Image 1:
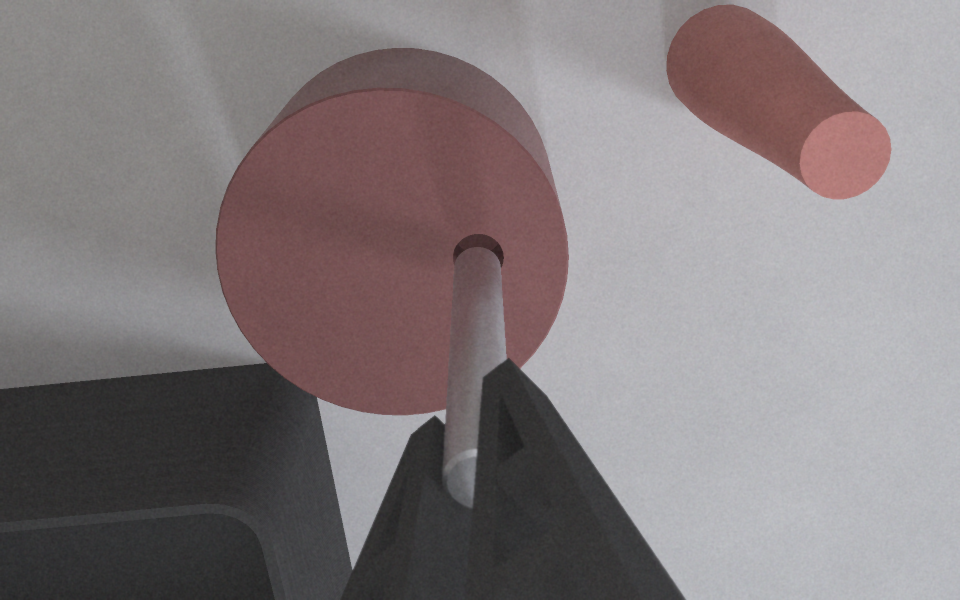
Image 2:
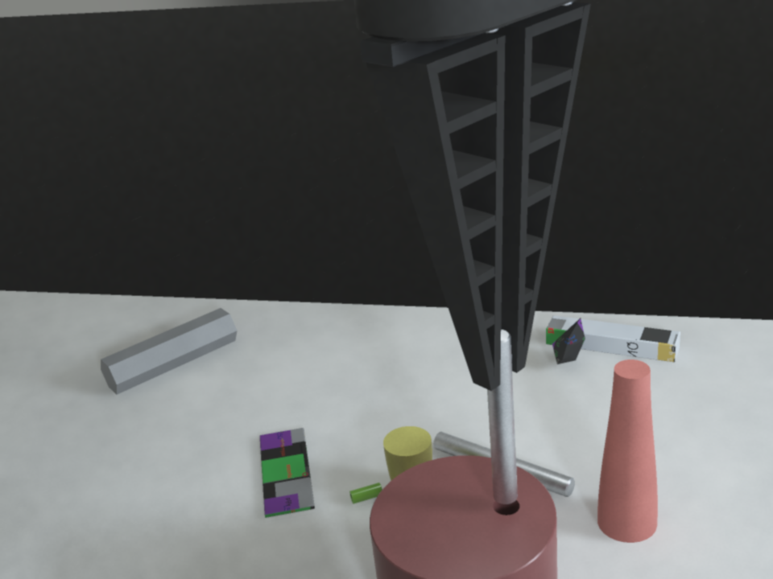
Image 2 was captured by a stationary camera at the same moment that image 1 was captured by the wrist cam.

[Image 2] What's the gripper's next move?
It's lined up and straight, so guide it straight in.
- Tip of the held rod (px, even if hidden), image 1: (477, 267)
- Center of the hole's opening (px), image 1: (478, 257)
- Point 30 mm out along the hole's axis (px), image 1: (479, 321)
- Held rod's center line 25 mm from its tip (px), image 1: (477, 321)
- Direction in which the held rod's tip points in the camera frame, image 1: [0.00, -0.41, 0.91]
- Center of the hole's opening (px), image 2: (506, 506)
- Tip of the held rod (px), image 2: (505, 497)
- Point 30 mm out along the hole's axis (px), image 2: (503, 444)
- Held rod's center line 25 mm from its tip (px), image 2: (502, 445)
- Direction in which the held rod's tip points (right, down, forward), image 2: [0.10, 0.88, 0.47]
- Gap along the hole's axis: 0.0046 m
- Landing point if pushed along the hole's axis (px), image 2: (505, 506)
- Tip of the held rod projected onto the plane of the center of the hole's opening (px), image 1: (477, 258)
